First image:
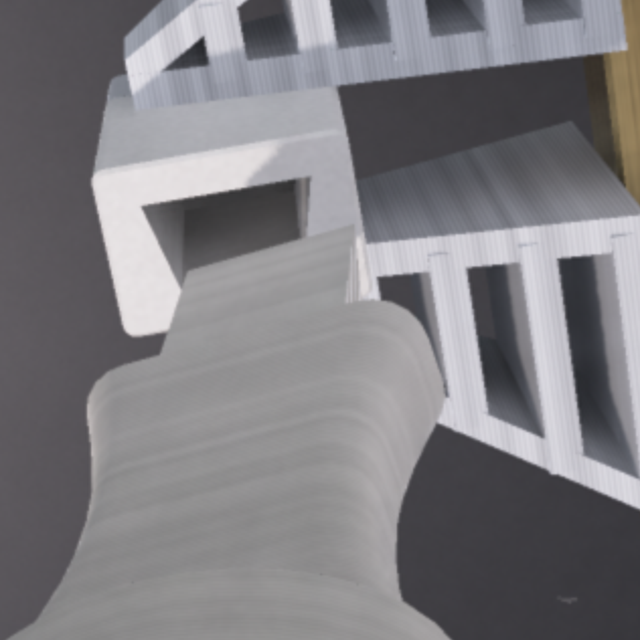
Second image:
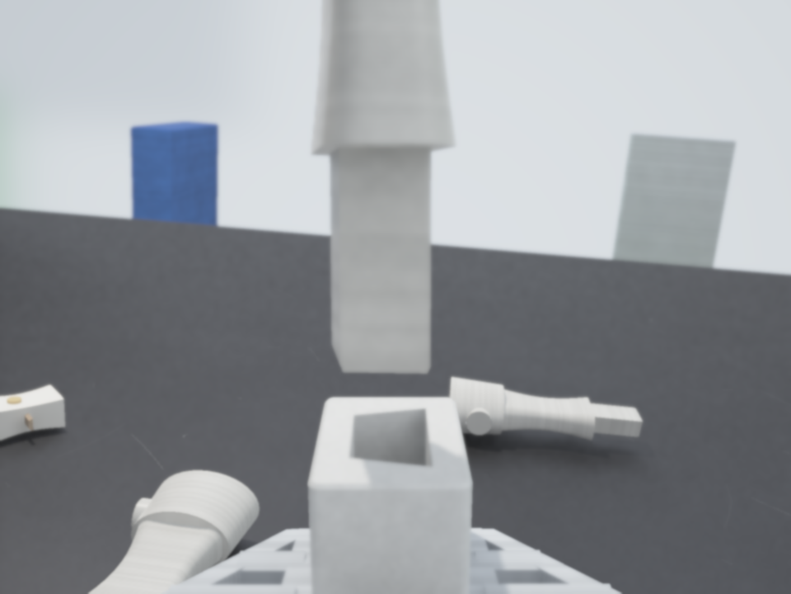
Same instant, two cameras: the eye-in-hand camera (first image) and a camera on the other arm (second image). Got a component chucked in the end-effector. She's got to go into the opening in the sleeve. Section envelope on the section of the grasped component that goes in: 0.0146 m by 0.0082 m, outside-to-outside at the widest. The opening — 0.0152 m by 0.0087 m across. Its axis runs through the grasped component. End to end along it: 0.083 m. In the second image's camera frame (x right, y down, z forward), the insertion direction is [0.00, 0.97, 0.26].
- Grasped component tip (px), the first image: [286, 288]
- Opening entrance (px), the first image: [234, 236]
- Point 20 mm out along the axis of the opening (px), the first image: [236, 327]
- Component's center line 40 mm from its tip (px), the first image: [236, 542]
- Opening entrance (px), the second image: [390, 435]
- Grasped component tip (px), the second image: [376, 358]
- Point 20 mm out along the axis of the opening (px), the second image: [390, 259]
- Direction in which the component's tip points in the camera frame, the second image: [0.00, 0.99, 0.14]
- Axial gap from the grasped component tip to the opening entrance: 10.4 mm
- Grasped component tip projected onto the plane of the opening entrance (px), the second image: [376, 451]
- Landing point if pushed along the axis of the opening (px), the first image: [282, 243]
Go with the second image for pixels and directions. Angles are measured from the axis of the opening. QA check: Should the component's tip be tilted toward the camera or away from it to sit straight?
The tip should be tilted 6.8° away from the camera.
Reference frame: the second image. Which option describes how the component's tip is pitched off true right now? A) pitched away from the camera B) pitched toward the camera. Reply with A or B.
B
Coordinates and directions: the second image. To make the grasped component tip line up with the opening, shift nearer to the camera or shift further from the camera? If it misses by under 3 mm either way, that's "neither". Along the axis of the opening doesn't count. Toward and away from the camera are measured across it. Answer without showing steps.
Further
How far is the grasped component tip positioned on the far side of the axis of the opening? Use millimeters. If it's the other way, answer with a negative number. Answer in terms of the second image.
-4.1
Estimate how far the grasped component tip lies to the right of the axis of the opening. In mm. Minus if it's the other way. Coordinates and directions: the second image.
-1.5
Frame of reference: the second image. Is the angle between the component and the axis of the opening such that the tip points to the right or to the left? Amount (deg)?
0.0 deg
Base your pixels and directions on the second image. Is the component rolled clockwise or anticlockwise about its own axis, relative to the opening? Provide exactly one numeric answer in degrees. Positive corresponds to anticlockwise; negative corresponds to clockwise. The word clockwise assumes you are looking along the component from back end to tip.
8.9
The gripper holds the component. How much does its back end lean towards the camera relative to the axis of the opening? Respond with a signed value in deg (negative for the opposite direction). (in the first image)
-0.8
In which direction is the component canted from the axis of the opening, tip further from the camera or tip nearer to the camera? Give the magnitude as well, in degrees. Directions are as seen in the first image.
Nearer, 0.8 deg
